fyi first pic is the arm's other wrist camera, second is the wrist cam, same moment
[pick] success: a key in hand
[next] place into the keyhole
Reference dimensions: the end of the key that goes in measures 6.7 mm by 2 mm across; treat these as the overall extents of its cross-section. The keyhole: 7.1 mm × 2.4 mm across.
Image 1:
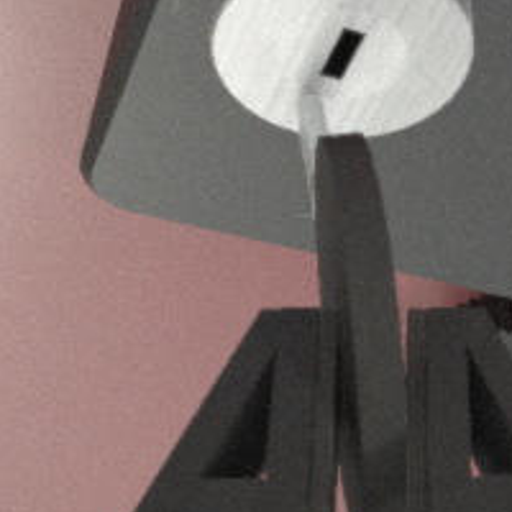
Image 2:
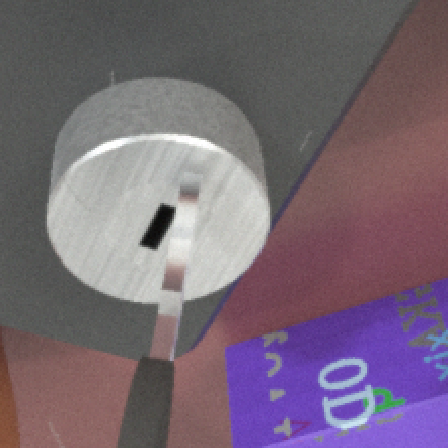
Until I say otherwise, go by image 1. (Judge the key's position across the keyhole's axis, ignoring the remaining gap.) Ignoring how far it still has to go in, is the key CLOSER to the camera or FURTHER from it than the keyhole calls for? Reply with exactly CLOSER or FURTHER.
FURTHER
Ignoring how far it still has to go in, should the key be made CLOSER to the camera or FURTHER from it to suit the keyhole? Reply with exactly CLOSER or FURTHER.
CLOSER
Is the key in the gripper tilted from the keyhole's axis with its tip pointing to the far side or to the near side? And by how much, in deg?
23.2 degrees to the far side
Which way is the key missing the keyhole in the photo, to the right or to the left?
It's missing it to the left.
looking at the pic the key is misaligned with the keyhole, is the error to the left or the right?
to the left
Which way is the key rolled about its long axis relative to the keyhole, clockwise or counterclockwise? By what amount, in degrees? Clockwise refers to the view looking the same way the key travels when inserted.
21.1 degrees counterclockwise
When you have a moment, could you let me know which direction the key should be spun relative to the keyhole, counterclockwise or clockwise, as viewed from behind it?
Clockwise
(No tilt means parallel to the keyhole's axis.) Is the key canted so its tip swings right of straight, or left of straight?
Left
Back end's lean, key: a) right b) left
a
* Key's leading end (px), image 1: [307, 112]
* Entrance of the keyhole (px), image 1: [342, 54]
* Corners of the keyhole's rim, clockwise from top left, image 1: [343, 26], [366, 33], [341, 80], [318, 74]
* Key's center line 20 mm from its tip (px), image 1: [330, 215]
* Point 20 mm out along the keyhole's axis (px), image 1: [332, 224]
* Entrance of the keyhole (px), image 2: [158, 226]
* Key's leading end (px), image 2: [193, 178]
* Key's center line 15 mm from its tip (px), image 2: [171, 304]
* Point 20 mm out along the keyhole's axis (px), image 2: [160, 359]
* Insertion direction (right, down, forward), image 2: [-0.04, -0.62, 0.78]
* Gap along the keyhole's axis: 0.7 mm
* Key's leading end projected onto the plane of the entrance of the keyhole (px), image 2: [193, 174]
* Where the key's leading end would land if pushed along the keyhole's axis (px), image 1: [308, 107]
